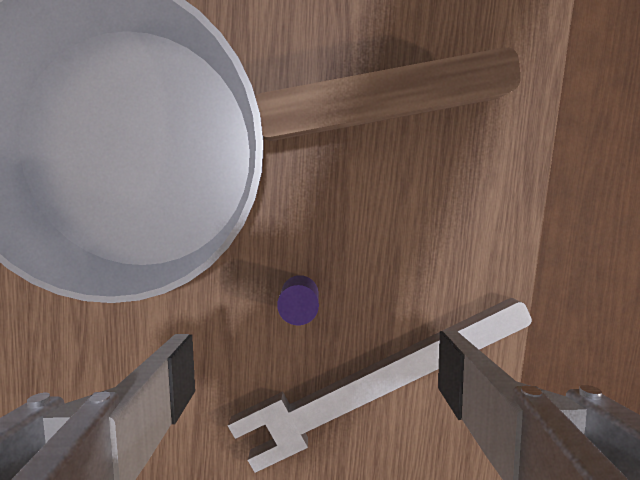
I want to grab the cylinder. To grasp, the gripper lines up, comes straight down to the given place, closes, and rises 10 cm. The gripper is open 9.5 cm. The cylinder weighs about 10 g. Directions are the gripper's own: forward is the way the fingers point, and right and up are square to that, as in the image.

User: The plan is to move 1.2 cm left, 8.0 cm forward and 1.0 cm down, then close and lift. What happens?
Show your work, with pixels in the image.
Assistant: Open fingertips: (219, 317) and (374, 315)
Their height above the table: 1.3 cm
Way in: clear.
The fingers overlap it by 1.2 cm from their tips.
Width at the pads: 2.3 cm
Once gripped, the pads press on it head-on.
Weight: about 10 g
Center of mass: (299, 299), 0.6 cm horizontally from the middle of where it's gripped
The pads can hold that.
Answer: It's held firmly, and lifts cleanly.
